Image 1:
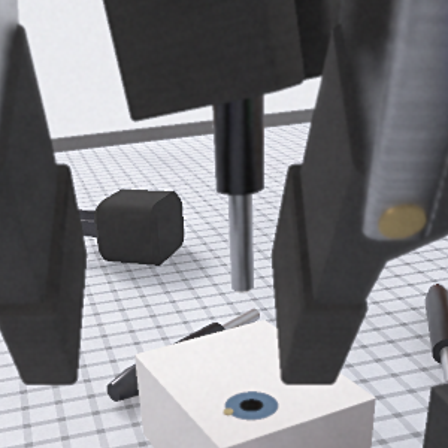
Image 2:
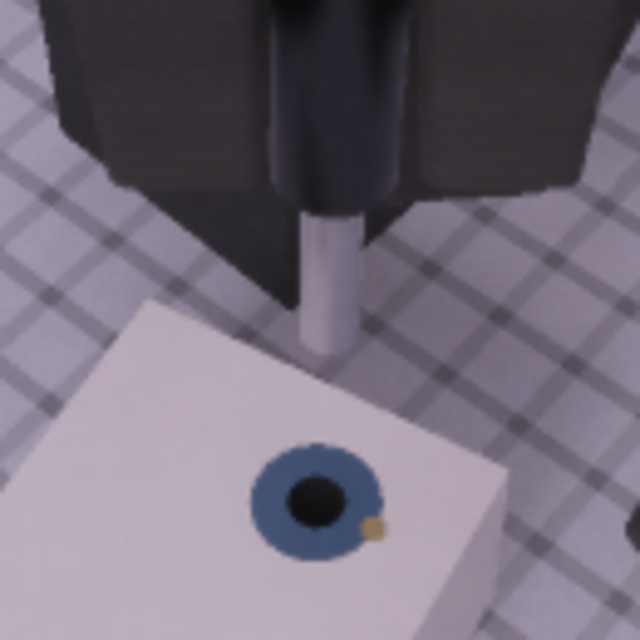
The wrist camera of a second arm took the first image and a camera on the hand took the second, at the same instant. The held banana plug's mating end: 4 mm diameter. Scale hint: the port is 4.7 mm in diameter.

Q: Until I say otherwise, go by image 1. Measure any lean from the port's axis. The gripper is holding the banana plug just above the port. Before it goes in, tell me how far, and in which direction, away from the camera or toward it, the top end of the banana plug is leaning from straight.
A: 2 degrees, toward the camera
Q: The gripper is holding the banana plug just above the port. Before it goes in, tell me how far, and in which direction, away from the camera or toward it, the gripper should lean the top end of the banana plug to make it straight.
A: 2 degrees, away from the camera
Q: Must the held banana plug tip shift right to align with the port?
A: Yes
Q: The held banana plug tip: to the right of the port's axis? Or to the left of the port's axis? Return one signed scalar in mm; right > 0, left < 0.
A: -1
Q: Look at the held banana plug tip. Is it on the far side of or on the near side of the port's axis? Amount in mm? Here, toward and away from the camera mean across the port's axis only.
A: 1 mm to the near side
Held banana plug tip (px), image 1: (242, 290)
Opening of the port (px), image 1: (251, 405)
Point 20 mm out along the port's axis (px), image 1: (250, 311)
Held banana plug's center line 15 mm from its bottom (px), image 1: (240, 206)
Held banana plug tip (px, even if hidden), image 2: (328, 335)
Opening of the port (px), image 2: (316, 501)
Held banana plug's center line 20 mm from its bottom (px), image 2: (334, 147)
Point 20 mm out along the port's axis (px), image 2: (313, 361)
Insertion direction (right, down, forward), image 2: [0.00, 0.61, 0.79]
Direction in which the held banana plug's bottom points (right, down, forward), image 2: [-0.03, 0.62, 0.78]
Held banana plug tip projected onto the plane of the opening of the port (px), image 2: (330, 510)
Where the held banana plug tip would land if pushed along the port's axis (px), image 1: (245, 406)
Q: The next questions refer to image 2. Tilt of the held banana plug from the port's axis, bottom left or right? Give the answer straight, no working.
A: Left
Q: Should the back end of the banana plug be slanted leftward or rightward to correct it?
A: It should be slanted leftward.
